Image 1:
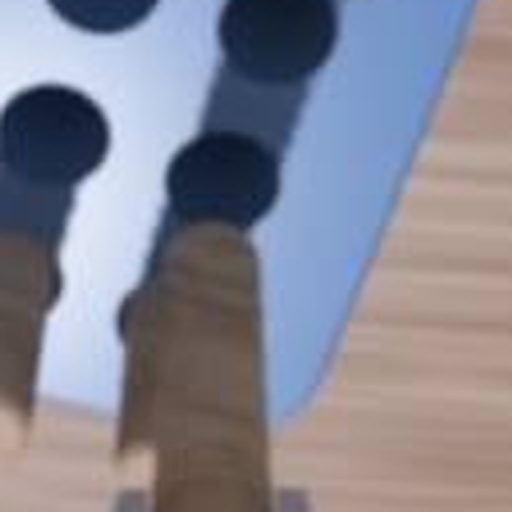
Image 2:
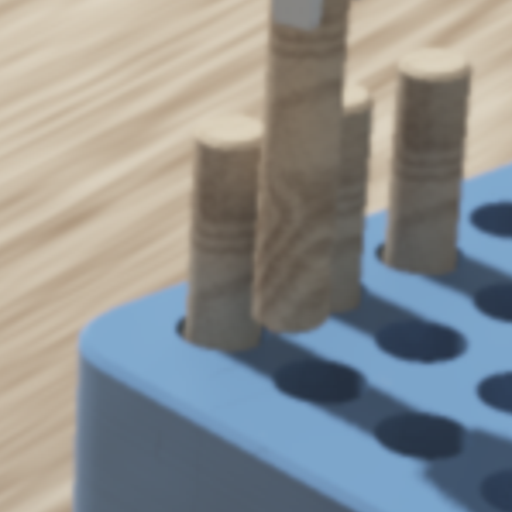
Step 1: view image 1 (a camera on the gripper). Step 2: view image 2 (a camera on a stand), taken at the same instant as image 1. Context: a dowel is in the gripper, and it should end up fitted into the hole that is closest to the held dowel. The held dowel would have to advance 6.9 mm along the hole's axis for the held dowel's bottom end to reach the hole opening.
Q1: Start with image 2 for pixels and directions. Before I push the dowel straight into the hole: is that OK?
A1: Not yet. Shift the dowel 4 mm right and 3 mm towards the camera. Then push it straight in.
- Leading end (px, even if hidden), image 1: [212, 260]
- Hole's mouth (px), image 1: [222, 183]
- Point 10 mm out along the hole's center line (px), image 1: [222, 229]
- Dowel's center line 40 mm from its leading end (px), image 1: [211, 498]
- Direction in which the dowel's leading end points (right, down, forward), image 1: [0.00, -0.32, 0.95]
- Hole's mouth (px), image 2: [320, 381]
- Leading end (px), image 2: [290, 319]
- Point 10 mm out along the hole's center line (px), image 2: [325, 312]
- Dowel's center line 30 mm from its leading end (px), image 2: [303, 106]
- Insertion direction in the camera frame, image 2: [-0.04, 0.89, 0.45]
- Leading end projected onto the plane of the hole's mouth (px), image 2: [287, 367]
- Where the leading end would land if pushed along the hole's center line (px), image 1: [212, 228]
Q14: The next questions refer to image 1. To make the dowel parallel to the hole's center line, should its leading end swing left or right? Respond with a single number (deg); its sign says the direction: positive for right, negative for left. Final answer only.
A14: 0
